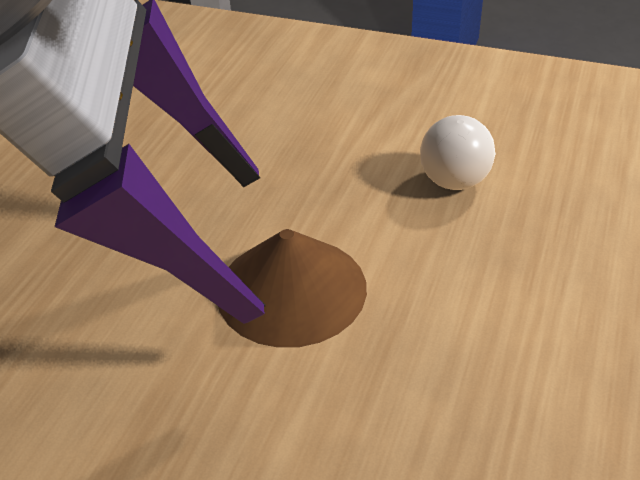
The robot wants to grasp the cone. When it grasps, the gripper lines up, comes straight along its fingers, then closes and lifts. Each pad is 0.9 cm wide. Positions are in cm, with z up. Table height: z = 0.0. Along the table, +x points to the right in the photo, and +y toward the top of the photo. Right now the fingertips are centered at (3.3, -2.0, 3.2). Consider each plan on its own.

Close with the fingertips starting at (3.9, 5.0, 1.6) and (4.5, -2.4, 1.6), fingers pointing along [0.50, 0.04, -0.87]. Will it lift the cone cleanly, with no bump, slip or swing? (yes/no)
no

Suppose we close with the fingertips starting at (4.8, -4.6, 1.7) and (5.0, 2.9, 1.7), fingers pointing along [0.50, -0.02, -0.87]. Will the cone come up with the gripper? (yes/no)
no

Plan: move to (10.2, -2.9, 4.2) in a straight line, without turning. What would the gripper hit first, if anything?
Nothing

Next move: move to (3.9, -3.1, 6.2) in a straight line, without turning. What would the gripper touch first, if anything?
Nothing
